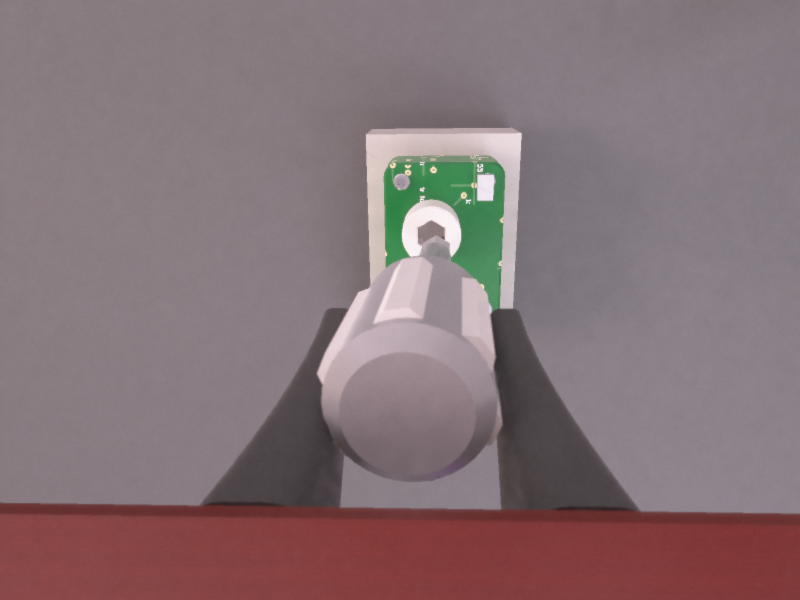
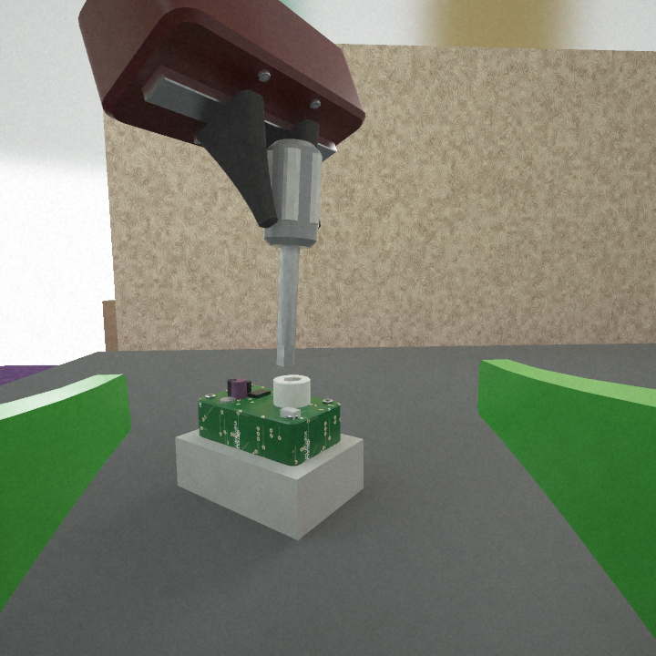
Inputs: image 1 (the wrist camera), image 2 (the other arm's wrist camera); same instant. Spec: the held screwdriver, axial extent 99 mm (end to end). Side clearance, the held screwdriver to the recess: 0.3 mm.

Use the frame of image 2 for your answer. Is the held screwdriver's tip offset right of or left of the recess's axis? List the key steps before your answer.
Tip at (285, 365), recess at (291, 378)
Gap along the axis ≈ 6.3 mm
Pushed straight in, it lands at (285, 378)
Its miss has a component of 6.0 px left
Scale that way ≈ 2.15 px/mm
Offset = 6.0 / 2.15 = 2.8 mm
Final answer: Left

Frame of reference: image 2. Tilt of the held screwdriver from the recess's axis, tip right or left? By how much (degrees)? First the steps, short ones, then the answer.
Tip at (285, 365)
50 mm back along its center line: (289, 257)
If it were straight, that would be at (283, 257)
The difference has a component of 6.3 px right
At about 2.21 px/mm, that's 6.3 / 2.21 = 2.9 mm
Its rear end leans asin(2.9 / 50) = 3° that way, so its tip points left
Final answer: Left, 3 deg

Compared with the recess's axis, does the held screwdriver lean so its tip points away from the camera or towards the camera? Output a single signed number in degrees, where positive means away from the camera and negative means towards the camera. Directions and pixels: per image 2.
-1

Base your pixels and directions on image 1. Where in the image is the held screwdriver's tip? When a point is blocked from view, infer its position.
(436, 249)

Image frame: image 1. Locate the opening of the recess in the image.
(431, 236)

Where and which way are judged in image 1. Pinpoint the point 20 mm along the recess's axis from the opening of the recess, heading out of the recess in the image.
(431, 254)

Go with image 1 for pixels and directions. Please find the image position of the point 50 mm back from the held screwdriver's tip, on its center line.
(426, 303)

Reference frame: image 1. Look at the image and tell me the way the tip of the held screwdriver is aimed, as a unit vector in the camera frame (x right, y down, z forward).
[0.09, -0.31, 0.95]

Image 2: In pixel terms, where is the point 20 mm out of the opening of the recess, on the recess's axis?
(291, 336)

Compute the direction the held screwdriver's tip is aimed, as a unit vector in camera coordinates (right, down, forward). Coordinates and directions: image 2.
[-0.05, 0.99, 0.09]

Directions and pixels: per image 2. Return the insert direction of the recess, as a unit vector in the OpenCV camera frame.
[0.01, 0.99, 0.12]

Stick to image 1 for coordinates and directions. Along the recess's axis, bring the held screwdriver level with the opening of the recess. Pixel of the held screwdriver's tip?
(436, 244)
